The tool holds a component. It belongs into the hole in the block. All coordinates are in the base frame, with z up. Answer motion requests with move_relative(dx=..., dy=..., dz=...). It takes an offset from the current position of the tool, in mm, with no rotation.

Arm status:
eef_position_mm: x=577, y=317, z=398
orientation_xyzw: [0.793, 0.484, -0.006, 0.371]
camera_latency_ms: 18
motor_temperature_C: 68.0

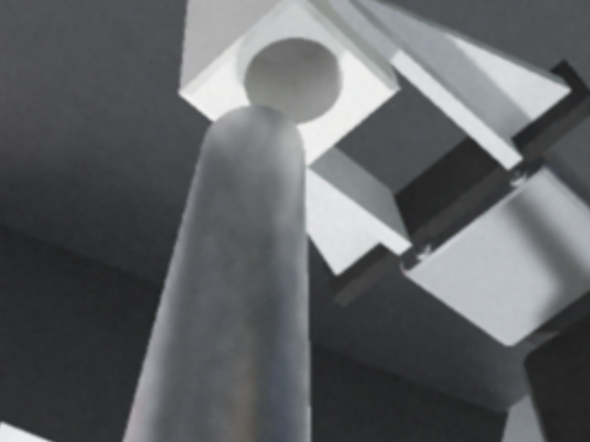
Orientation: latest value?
[0.793, 0.484, -0.006, 0.371]
